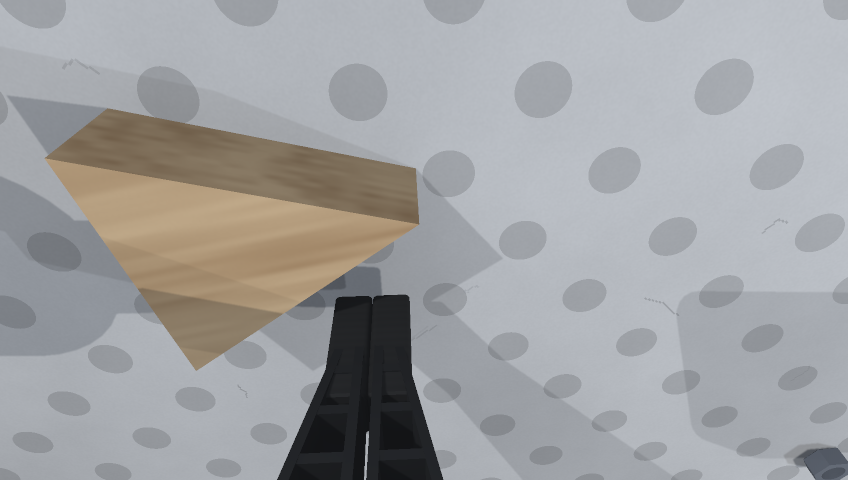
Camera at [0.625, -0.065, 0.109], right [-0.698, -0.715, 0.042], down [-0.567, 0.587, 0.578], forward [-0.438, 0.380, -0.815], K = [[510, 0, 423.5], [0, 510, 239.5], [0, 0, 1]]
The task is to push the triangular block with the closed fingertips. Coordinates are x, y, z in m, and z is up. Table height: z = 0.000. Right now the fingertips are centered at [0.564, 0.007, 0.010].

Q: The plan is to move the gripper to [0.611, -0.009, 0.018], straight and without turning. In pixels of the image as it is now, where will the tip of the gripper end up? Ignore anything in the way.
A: [252, 178]

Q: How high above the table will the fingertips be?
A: 0.018 m

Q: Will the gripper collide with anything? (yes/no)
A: yes

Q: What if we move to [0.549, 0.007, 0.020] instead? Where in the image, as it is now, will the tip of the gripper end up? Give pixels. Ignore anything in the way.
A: [416, 370]

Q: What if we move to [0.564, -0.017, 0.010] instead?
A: [439, 262]

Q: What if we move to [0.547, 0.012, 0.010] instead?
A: [410, 354]
